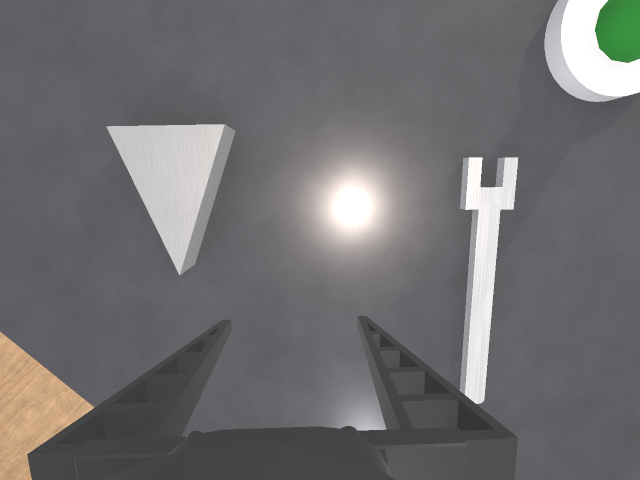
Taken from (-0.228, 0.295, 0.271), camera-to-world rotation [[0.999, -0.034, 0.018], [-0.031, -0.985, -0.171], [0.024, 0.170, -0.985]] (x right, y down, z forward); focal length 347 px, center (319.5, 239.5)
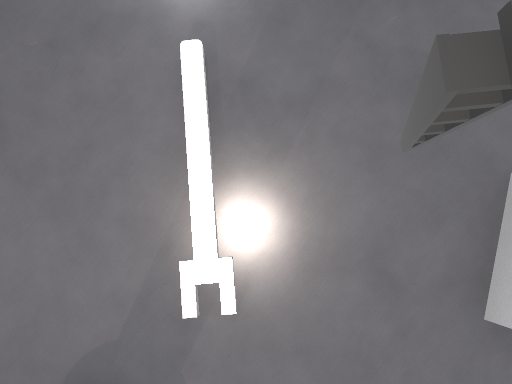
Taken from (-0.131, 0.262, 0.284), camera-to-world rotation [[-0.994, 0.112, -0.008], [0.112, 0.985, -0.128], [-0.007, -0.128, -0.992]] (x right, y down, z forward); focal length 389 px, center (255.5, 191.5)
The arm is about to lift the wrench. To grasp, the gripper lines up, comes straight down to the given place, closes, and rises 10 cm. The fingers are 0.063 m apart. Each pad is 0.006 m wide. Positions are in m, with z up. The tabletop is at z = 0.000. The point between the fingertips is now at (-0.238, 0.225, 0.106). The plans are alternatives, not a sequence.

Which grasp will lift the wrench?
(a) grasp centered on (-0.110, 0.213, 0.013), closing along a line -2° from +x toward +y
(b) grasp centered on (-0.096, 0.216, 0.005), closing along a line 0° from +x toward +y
(b)
